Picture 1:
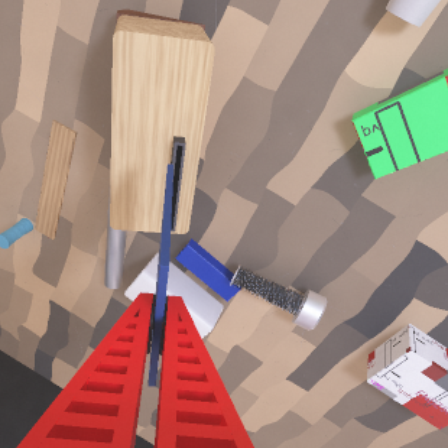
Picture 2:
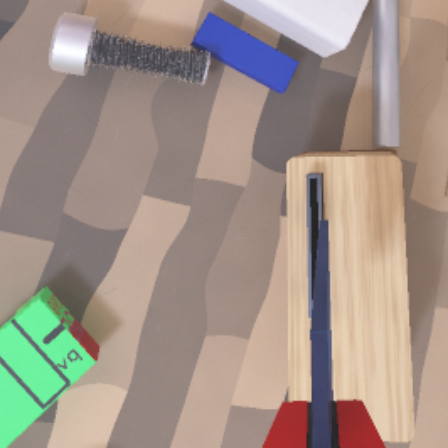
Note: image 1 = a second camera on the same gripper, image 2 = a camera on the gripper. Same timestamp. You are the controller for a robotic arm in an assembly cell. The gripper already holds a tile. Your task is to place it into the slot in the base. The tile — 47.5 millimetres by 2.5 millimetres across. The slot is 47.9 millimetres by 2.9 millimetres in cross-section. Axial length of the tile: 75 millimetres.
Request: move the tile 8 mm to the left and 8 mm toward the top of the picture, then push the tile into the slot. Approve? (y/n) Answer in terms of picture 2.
No. Swing the tile's back end 4° to the left and 2° toward the top of the picture, pivoting on its tip. Then make that move, and guide it straight in.
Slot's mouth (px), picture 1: (174, 190)
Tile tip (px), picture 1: (165, 216)
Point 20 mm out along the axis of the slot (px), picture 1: (177, 208)
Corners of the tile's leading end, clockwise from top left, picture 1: (167, 163), (173, 164), (163, 263), (158, 262)
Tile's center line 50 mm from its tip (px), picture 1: (160, 283)
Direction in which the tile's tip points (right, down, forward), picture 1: [-0.01, -0.59, 0.81]
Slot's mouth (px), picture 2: (314, 244)
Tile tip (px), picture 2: (326, 306)
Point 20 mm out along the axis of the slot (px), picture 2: (308, 257)
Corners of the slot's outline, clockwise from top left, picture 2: (309, 178), (317, 178), (320, 314), (312, 314)
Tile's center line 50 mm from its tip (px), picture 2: (324, 409)
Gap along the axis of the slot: 43 mm
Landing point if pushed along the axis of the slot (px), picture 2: (336, 267)
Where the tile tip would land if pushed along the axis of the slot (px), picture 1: (161, 174)
